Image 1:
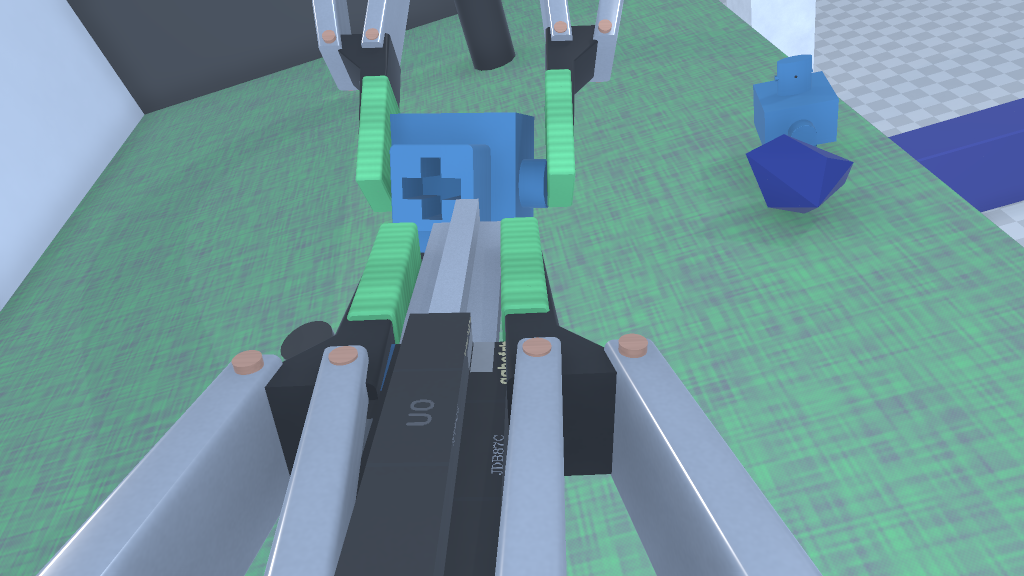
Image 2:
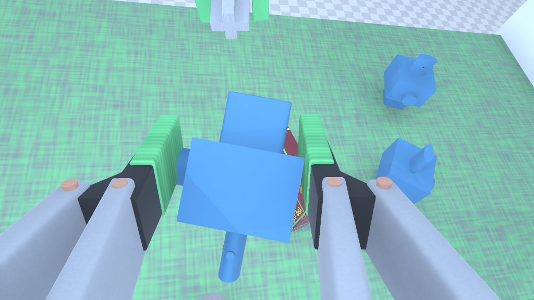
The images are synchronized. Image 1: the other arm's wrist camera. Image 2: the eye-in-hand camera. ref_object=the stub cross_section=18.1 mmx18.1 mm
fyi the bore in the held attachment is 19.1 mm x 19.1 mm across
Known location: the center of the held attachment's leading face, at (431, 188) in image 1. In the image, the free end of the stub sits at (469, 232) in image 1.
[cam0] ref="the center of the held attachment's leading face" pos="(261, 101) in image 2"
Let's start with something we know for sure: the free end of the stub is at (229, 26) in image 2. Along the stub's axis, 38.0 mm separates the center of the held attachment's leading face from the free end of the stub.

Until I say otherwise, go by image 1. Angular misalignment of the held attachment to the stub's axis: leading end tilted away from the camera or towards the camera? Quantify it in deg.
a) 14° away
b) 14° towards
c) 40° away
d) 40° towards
b
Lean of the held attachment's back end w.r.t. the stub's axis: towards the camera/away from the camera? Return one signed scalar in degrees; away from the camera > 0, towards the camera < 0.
14
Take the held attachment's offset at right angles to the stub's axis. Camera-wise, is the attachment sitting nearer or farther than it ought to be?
farther
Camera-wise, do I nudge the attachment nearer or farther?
nearer
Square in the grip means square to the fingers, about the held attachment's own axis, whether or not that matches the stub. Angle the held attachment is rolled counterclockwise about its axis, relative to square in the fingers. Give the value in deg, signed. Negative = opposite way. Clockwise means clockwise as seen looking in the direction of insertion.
2
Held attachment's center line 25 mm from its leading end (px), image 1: (455, 184)
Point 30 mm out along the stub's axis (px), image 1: (477, 188)
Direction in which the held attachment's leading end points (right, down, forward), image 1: [-0.22, 0.20, -0.95]
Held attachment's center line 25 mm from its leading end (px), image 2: (251, 156)
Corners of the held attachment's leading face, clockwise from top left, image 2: (228, 90), (292, 102), (289, 110), (235, 100)
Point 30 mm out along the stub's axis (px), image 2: (227, 82)
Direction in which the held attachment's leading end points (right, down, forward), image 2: [0.18, -0.98, 0.01]
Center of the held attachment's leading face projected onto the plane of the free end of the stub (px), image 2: (261, 30)
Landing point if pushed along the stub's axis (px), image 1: (412, 243)
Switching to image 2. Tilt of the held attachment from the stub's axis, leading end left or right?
Right
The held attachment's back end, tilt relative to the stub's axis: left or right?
Left
